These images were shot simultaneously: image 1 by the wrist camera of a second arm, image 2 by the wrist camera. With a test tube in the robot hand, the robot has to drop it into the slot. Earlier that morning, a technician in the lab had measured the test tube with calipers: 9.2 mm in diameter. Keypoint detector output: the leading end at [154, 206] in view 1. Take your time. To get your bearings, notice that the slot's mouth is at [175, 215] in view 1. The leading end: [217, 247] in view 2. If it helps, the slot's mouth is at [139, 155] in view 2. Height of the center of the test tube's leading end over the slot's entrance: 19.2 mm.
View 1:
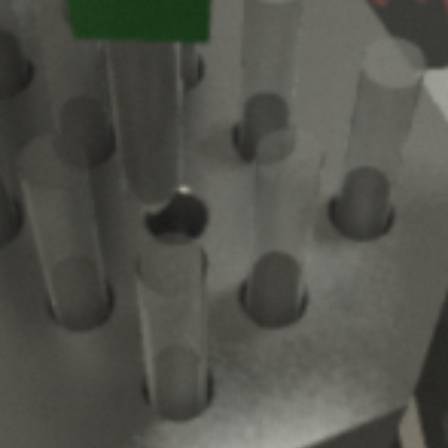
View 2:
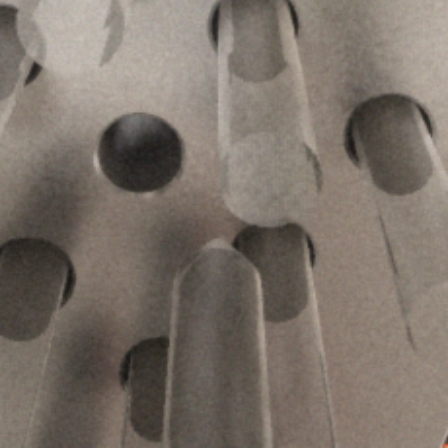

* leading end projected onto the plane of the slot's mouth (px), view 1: [158, 265]
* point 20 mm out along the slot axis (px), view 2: [127, 233]
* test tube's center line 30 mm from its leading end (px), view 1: [145, 89]
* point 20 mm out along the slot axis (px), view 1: [173, 151]
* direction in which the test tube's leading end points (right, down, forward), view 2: [0.00, -0.24, 0.97]
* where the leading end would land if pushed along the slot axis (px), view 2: [217, 171]

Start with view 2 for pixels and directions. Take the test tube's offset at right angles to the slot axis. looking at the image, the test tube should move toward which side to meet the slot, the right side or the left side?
the left side

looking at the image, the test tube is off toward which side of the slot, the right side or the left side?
the right side
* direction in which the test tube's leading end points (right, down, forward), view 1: [0.05, 0.48, 0.87]

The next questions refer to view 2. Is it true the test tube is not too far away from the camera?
No
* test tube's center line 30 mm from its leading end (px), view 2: [217, 424]
